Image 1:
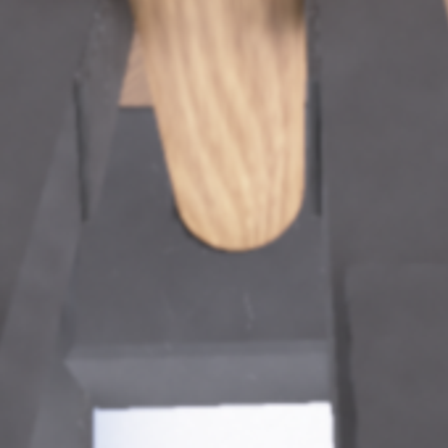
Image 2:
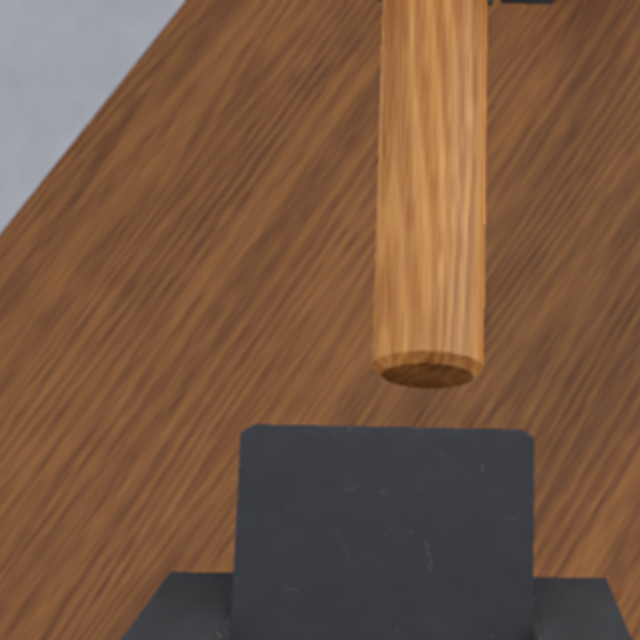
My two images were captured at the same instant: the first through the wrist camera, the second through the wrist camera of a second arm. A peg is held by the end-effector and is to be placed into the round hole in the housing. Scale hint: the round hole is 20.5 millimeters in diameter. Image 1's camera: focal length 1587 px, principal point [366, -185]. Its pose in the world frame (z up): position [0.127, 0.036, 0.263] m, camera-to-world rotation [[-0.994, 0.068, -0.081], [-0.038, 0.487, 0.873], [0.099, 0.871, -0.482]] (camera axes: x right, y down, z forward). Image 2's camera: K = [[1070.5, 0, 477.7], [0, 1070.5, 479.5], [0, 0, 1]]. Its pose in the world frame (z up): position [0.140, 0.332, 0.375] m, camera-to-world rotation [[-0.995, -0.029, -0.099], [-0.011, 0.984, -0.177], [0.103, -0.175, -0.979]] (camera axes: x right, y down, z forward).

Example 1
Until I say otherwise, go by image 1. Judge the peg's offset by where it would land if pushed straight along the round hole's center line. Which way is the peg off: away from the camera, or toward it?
toward
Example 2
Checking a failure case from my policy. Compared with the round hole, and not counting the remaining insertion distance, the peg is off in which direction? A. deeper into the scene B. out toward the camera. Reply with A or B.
B
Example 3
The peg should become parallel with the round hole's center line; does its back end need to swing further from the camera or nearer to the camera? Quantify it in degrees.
0°
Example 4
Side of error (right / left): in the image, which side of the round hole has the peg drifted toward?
Right
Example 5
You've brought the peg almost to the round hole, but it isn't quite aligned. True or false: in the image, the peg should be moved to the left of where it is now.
True
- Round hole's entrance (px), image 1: [232, 186]
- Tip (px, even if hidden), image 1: [239, 188]
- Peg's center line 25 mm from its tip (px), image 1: [234, 138]
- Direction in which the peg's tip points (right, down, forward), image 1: [-0.04, 0.49, 0.87]
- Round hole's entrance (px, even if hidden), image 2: [417, 459]
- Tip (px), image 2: [427, 376]
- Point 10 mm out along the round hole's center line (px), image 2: [418, 404]
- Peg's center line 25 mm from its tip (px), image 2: [430, 242]
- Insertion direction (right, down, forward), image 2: [-0.01, 0.98, -0.18]
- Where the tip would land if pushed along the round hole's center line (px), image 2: [426, 454]
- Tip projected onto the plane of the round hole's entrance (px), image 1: [242, 213]
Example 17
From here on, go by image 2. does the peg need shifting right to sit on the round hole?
no
